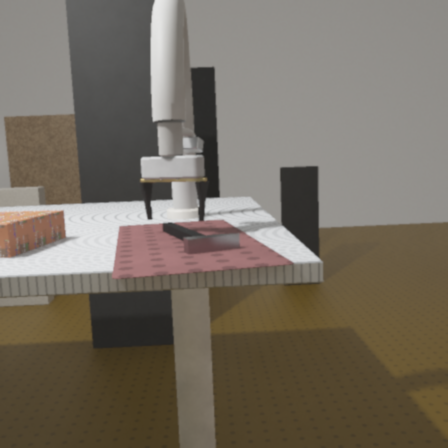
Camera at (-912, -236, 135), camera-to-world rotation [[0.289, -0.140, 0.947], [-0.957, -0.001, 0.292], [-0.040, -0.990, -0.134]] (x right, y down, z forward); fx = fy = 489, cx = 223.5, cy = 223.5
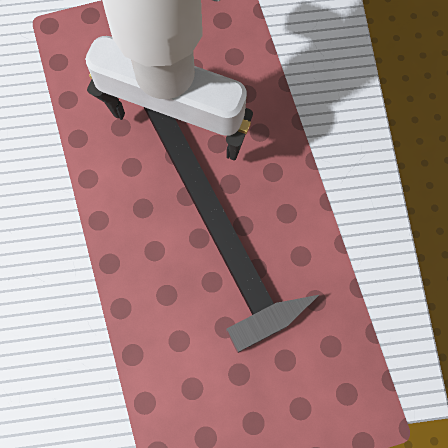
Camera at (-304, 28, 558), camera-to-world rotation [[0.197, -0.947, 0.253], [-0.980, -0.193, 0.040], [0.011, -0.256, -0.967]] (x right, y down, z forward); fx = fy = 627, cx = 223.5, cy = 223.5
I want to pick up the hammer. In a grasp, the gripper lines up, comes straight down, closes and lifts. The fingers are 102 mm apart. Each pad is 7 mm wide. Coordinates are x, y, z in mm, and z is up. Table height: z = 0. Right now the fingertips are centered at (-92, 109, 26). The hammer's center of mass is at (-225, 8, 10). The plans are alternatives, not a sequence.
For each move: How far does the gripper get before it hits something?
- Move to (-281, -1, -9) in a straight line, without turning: About 135 mm
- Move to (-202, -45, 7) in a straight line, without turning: About 97 mm
